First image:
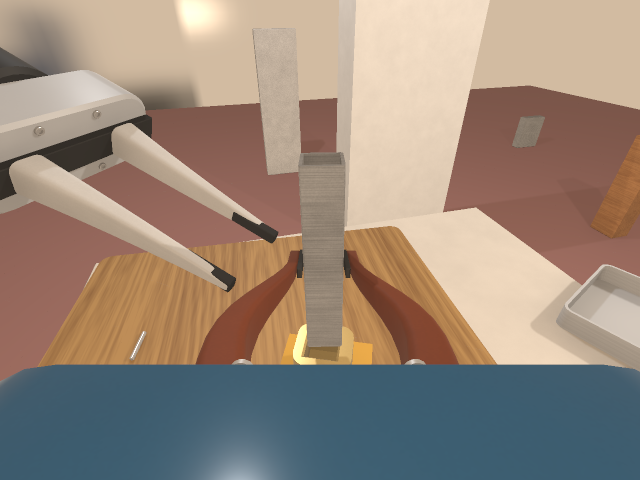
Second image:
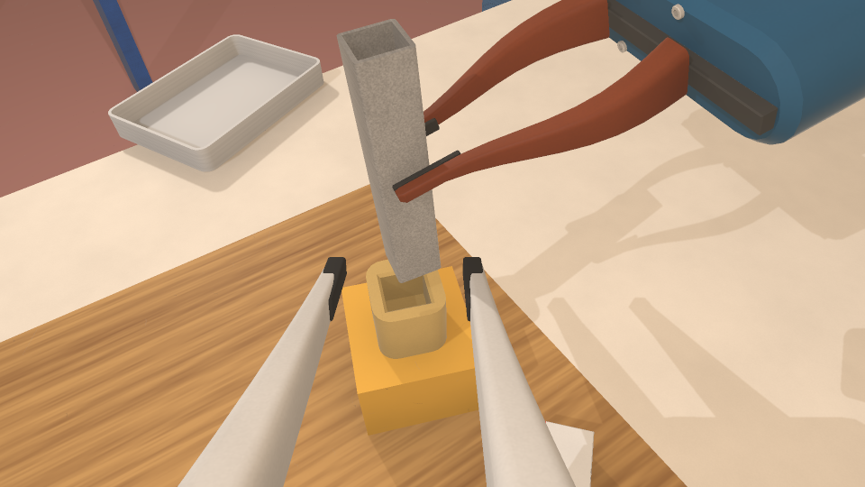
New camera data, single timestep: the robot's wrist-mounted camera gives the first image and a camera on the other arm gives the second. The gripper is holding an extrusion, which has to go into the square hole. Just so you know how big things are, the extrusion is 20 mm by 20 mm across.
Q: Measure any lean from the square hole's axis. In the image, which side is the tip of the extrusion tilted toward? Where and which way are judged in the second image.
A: Right
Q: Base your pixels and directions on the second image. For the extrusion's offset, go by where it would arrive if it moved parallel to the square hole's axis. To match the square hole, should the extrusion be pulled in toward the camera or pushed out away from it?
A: Pulled in
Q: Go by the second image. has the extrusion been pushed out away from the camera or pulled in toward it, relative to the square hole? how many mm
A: pushed out away from the camera, 2.9 mm
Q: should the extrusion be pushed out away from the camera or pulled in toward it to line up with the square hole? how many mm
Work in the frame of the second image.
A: pulled in toward the camera, 2.9 mm
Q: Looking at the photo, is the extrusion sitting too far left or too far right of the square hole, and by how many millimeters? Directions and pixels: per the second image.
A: Too far right, 4.7 mm
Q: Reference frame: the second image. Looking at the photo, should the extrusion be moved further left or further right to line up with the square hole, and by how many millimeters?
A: Further left, 4.7 mm
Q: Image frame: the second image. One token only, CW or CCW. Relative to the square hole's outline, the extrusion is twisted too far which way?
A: CCW
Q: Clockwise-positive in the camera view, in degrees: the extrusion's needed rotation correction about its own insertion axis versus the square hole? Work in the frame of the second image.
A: 9°
